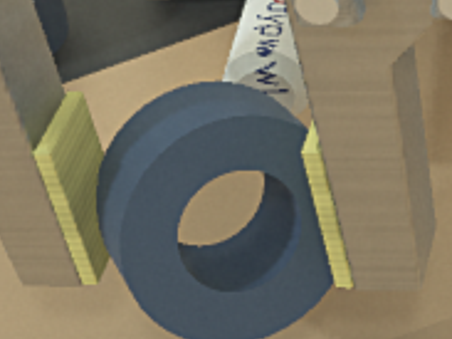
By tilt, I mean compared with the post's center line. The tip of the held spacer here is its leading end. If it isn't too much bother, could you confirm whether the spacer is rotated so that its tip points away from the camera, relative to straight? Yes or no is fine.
Yes
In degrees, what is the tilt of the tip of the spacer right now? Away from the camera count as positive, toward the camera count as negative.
+26°
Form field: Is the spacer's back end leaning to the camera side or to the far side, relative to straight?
The back end leans 26° to the camera side.
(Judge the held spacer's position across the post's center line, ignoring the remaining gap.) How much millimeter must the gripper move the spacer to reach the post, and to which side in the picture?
4 mm to the right
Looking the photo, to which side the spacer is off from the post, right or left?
Left
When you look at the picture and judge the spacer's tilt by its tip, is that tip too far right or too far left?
The tip is too far left.
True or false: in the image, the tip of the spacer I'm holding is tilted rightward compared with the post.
False
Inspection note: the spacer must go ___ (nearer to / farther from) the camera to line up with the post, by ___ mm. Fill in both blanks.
Nearer to, 3 mm
